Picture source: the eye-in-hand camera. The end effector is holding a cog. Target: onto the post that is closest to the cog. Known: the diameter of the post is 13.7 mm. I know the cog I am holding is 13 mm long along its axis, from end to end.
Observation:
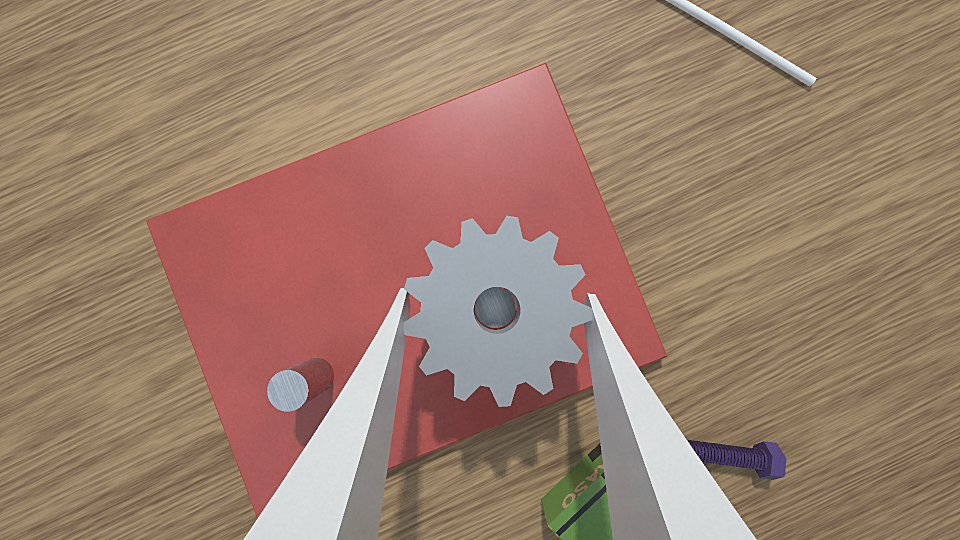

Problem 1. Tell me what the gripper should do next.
It's lined up and straight, so push it straight on.
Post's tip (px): (495, 307)
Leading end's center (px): (495, 308)
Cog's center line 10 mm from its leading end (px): (496, 309)
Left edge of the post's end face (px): (474, 307)
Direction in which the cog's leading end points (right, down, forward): [0.00, 0.04, 1.00]
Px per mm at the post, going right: 3.0
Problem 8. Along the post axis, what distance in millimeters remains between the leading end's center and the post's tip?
Unclear when looking along the axis: roughly 0 to 13 mm. A look from the side would settle it.
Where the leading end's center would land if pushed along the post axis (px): (495, 307)
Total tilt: 0°
